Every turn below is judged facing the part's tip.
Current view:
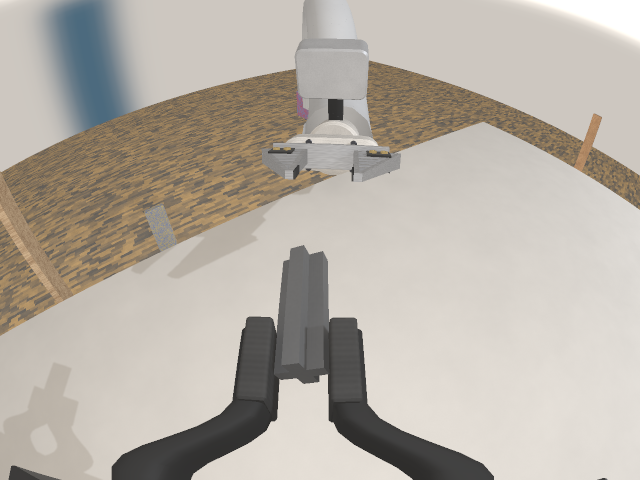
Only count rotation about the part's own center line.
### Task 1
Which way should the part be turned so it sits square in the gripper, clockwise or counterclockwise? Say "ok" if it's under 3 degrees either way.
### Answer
counterclockwise
